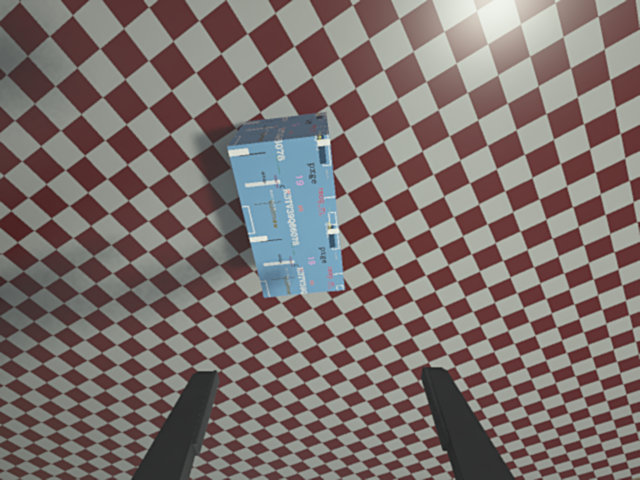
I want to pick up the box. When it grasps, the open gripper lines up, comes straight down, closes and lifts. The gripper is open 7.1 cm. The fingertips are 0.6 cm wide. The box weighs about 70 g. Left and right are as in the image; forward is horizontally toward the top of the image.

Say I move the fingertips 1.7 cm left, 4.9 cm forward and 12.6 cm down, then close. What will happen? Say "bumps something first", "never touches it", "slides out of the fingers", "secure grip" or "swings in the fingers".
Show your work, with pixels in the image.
Open fingertips: [226, 138] and [349, 136]
Their height above the table: 2.7 cm
Way in: clear.
The fingers overlap it by 2.8 cm from their tips.
Width at the pads: 5.2 cm
Once gripped, the pads press on it about 5° from head-on.
Weight: about 70 g
Center of mass: [294, 205], 4.4 cm horizontally from the middle of where it's gripped
The pads can hold that.
Answer: secure grip
